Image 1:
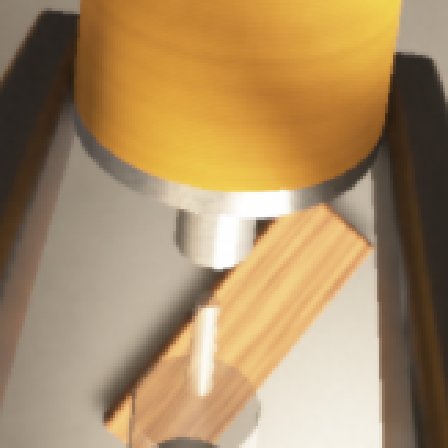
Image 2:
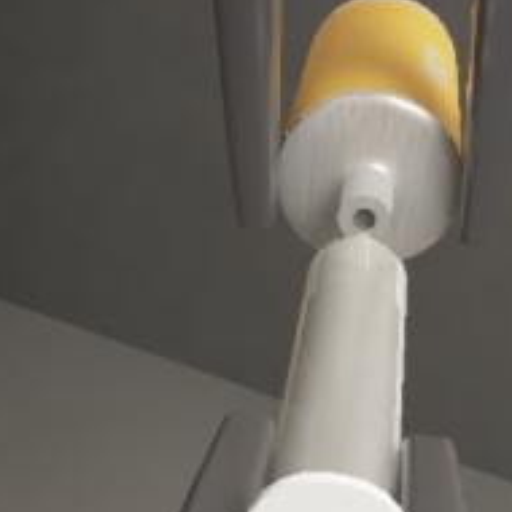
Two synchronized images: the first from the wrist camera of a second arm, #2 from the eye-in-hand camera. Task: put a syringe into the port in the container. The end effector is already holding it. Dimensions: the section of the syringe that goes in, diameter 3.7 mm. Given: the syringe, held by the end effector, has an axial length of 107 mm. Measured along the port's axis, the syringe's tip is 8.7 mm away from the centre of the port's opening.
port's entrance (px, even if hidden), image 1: (213, 240)
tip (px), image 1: (207, 299)
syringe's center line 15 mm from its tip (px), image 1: (196, 399)
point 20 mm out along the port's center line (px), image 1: (199, 374)
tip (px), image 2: (361, 240)
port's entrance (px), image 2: (364, 219)
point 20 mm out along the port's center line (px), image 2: (358, 269)
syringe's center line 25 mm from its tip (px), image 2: (353, 308)
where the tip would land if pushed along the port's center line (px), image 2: (364, 219)
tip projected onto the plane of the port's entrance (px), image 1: (213, 240)
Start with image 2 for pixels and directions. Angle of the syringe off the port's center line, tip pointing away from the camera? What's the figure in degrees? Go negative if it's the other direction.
0.0
